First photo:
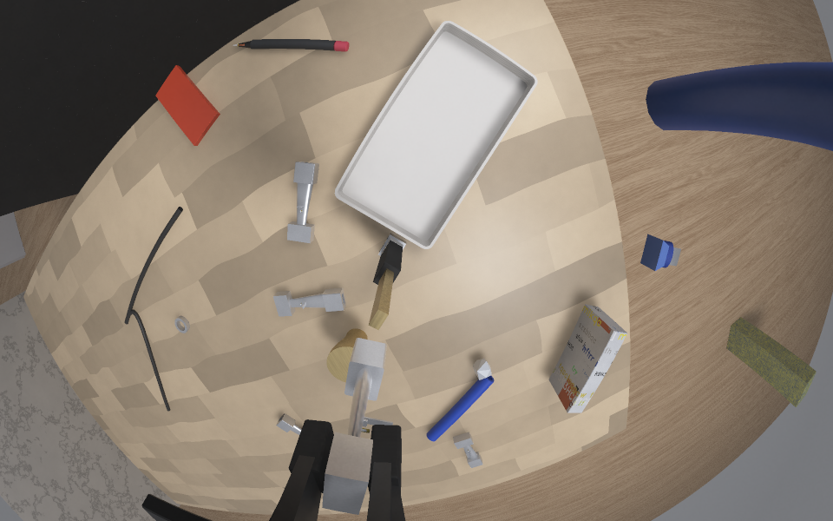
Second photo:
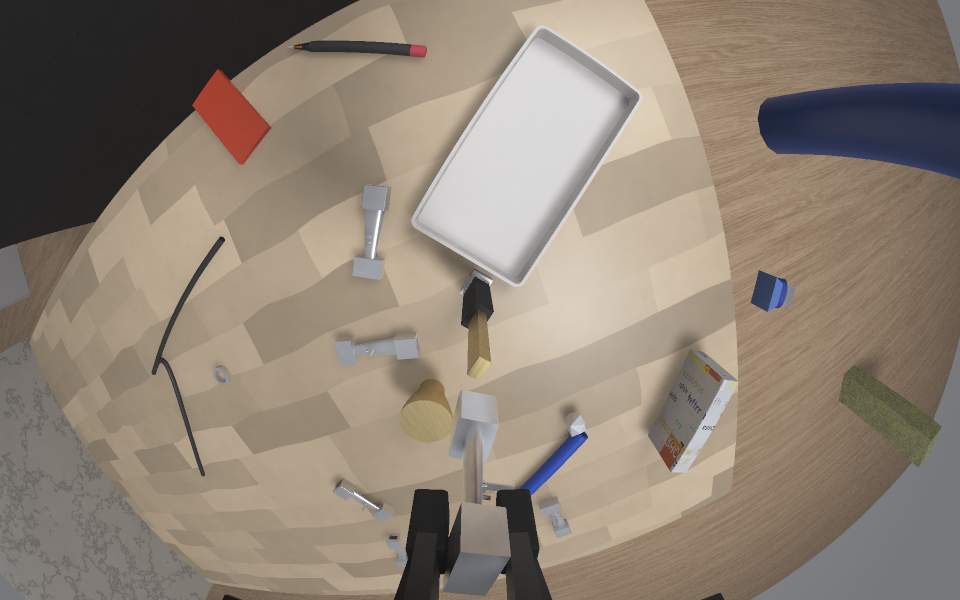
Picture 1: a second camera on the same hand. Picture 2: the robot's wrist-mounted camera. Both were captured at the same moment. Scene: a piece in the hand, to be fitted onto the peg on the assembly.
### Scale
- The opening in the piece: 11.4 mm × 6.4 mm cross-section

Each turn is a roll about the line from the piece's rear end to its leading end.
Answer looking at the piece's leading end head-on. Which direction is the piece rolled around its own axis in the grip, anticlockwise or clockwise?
anticlockwise

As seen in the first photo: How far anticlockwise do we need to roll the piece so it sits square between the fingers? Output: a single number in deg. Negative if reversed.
13.2
